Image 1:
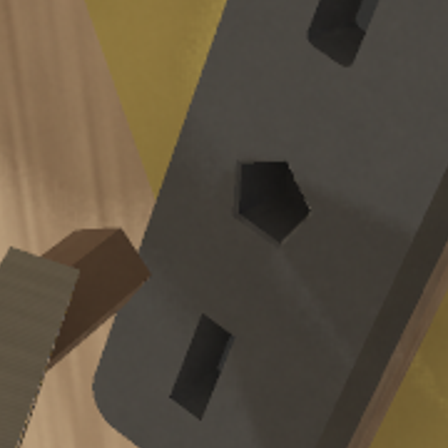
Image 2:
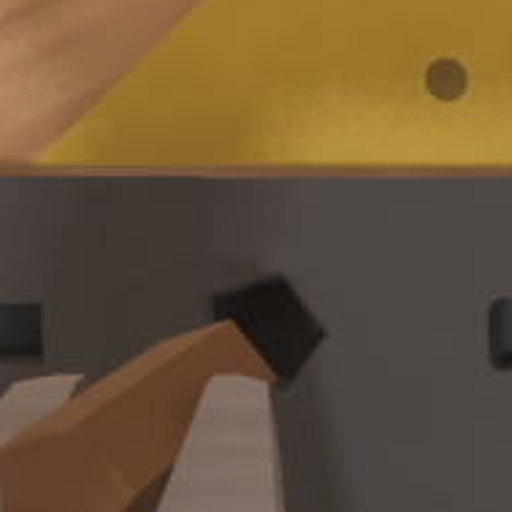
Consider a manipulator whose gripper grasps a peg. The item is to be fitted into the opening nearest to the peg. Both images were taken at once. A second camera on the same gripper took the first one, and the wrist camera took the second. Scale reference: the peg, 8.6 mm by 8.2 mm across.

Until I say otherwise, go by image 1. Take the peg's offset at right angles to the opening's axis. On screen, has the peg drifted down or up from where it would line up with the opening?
Up
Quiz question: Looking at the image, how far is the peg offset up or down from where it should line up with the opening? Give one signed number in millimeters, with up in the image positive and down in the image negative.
+1 mm
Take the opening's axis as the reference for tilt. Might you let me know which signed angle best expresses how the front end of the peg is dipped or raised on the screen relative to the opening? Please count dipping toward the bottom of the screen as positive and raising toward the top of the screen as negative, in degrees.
-10°
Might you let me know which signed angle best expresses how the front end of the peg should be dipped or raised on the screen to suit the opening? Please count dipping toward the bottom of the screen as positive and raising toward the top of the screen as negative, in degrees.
+10°
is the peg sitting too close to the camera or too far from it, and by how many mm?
too close to the camera, 4 mm
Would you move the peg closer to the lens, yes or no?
No
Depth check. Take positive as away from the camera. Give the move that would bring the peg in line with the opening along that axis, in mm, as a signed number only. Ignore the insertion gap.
+4
